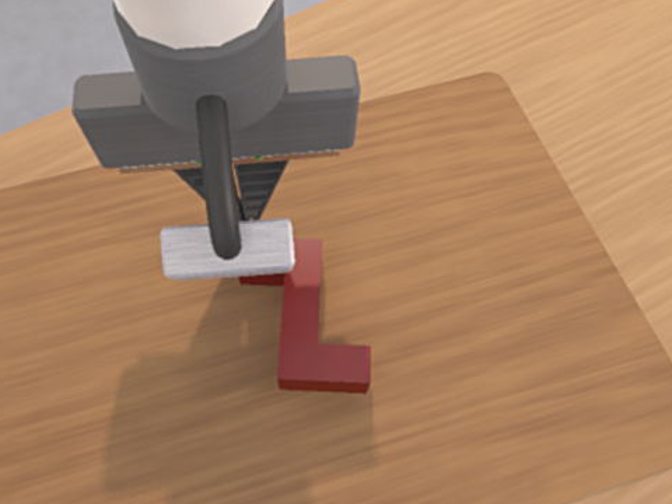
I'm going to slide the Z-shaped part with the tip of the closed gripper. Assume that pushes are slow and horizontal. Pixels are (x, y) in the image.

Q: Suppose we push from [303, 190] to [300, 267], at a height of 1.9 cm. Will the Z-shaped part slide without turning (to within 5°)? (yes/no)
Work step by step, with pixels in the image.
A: In the image, it goes mostly down.
The center of mass is at [301, 313].
The push's line passes through the center of mass.
Pushing down, through the center of mass, slides it with almost no turn.
Answer: yes
